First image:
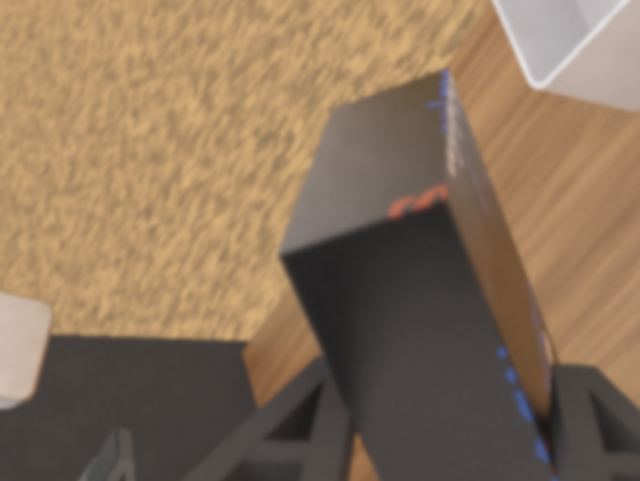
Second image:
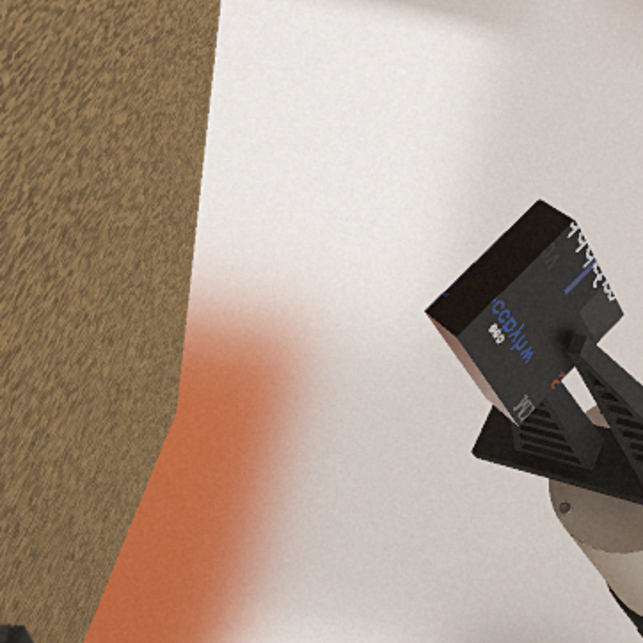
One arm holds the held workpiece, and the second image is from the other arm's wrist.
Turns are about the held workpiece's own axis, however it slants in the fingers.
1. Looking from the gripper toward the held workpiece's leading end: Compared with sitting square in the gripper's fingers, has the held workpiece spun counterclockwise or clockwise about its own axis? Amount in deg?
Counterclockwise, 23°

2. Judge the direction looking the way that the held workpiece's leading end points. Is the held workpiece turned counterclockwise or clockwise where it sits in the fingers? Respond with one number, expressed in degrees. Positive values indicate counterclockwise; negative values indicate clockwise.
23

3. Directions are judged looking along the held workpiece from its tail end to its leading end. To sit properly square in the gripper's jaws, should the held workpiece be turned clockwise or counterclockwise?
Clockwise

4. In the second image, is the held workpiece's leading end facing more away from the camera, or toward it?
Toward
